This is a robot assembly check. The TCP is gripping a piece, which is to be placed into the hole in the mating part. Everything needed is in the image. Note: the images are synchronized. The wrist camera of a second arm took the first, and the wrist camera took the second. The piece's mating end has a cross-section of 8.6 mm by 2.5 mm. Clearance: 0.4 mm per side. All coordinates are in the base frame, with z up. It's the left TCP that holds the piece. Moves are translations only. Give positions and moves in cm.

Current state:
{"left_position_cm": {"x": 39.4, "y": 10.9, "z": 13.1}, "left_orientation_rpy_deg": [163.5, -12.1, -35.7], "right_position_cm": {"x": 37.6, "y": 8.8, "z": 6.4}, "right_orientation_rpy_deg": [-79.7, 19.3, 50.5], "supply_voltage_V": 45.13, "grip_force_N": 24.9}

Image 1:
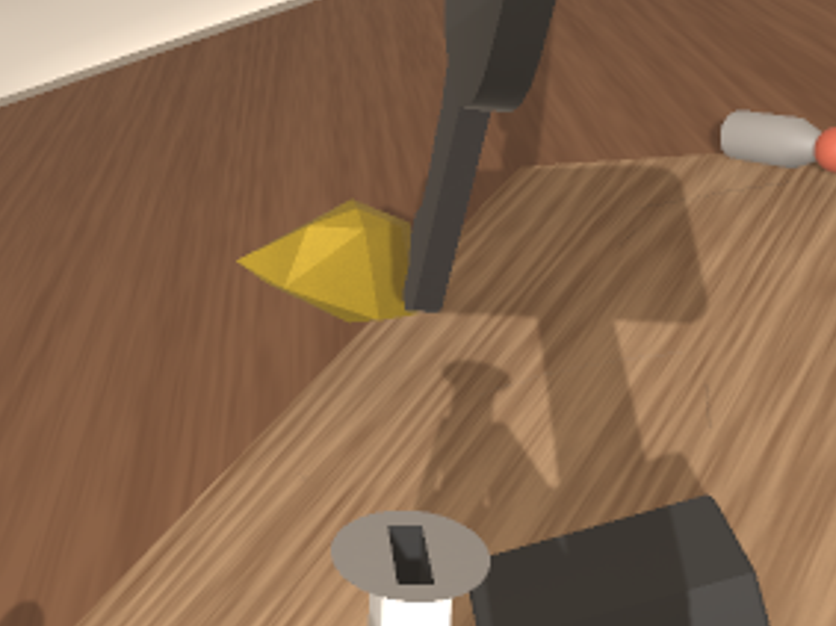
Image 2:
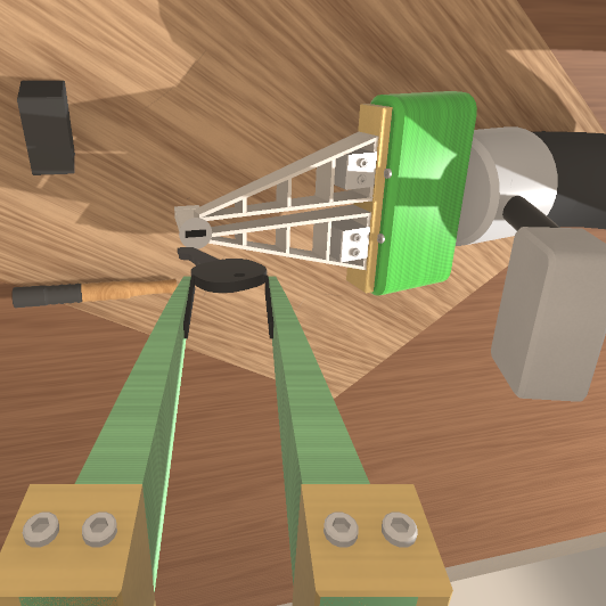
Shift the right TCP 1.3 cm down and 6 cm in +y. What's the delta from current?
{"x": 0.0, "y": 6.0, "z": -1.3}
